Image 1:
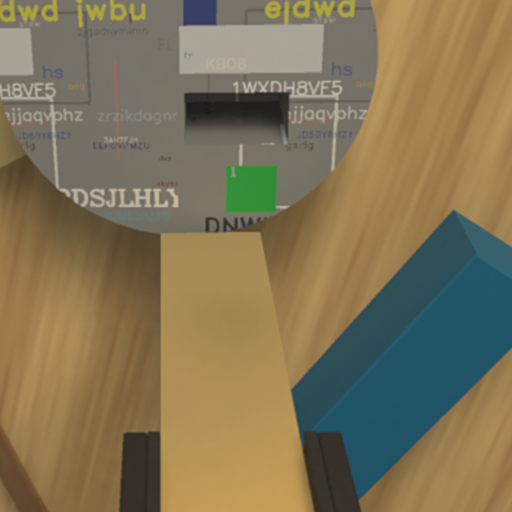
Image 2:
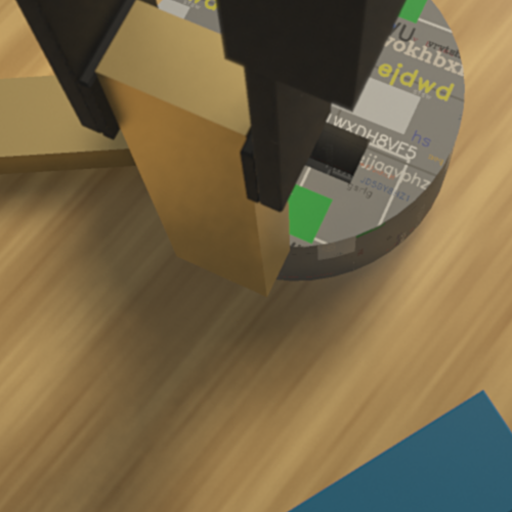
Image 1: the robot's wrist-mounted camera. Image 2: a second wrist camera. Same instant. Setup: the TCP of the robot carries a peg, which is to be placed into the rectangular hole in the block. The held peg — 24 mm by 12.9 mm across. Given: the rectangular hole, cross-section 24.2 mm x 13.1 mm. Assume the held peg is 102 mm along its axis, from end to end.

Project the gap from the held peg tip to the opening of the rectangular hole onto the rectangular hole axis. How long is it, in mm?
2.8 mm

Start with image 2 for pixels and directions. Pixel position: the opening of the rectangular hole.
(316, 143)

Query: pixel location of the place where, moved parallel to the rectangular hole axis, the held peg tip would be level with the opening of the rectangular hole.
(234, 256)

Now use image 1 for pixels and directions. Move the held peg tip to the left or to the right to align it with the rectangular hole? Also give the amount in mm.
7.7 mm right

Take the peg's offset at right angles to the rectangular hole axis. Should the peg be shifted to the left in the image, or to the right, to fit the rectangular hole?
It should be shifted to the right.

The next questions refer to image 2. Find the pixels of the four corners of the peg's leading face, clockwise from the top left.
(200, 209), (290, 249), (267, 297), (176, 256)

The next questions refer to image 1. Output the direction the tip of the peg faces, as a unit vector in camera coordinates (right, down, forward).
[0.04, -0.42, 0.91]

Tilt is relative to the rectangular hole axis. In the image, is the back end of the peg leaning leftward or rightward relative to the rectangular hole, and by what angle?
Rightward, 2°

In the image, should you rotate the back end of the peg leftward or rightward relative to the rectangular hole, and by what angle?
Leftward, 2°

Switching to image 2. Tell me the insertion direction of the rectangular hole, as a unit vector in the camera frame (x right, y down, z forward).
[0.05, 0.35, 0.94]

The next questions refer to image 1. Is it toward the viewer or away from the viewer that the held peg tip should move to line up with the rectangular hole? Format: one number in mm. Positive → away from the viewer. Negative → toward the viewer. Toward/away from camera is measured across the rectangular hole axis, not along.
-34.7

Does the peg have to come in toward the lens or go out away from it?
in

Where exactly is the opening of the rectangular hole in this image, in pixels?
(236, 118)

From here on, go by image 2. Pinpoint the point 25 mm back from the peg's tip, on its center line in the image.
(226, 222)

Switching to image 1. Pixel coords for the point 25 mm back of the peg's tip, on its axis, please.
(215, 310)

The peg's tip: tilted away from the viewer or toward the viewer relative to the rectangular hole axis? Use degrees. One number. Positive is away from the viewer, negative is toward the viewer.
-1

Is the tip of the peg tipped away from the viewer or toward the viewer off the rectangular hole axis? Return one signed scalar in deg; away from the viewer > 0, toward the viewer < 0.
-1

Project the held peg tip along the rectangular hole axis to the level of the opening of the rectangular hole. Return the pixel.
(210, 250)

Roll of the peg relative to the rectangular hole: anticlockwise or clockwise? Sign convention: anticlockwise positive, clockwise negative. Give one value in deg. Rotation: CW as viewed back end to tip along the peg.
0

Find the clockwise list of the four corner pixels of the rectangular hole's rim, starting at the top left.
(184, 92), (289, 91), (287, 144), (184, 144)

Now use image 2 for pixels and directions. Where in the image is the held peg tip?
(233, 252)

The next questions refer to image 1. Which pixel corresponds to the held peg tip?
(210, 255)

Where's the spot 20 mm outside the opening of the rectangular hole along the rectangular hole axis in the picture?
(239, 151)

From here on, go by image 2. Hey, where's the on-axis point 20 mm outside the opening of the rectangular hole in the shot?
(315, 110)
